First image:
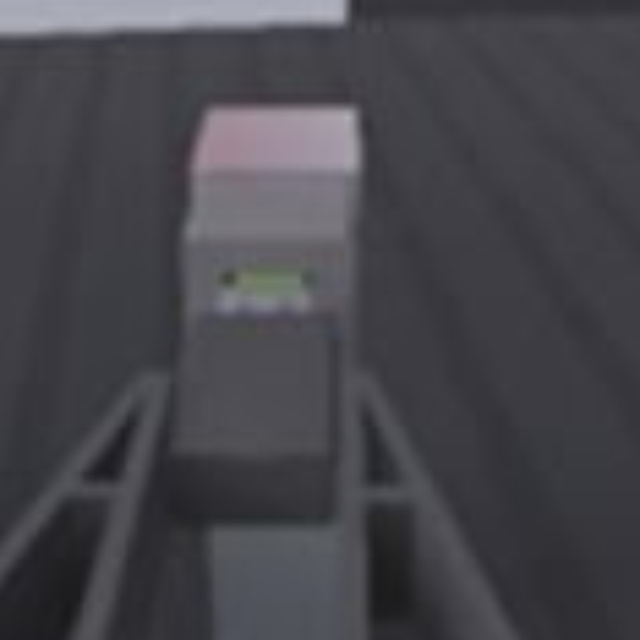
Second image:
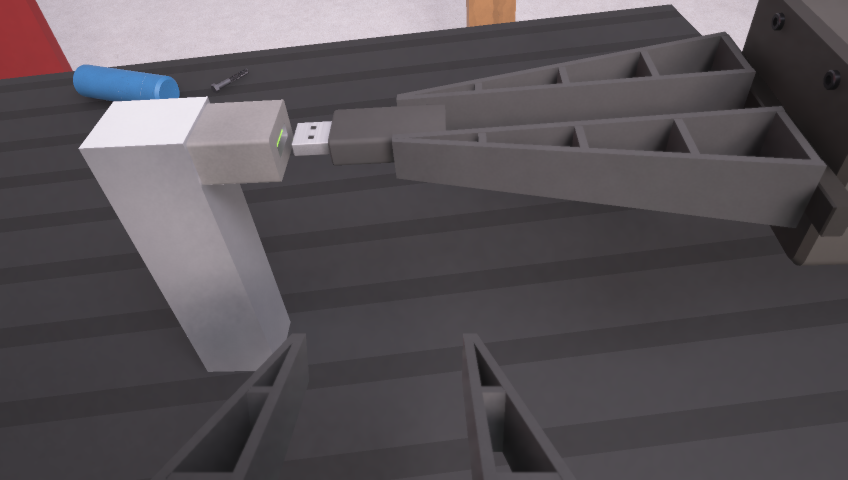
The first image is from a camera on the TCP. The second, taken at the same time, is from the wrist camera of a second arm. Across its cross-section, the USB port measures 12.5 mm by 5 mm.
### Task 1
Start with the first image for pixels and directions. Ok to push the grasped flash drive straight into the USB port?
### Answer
Yes. It's lined up and straight, so slide it straight in.
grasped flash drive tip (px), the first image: (267, 302)
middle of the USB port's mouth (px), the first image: (268, 289)
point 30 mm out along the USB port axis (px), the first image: (257, 392)
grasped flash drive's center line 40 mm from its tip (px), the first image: (254, 455)
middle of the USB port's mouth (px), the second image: (282, 140)
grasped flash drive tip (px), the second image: (295, 139)
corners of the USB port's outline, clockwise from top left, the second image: (284, 122), (287, 135), (280, 158), (276, 145)
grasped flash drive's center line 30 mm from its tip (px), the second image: (390, 134)
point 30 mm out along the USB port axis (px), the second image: (376, 135)
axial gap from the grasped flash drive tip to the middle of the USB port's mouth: 4 mm
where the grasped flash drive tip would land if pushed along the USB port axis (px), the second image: (282, 140)
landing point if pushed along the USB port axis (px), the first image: (268, 289)
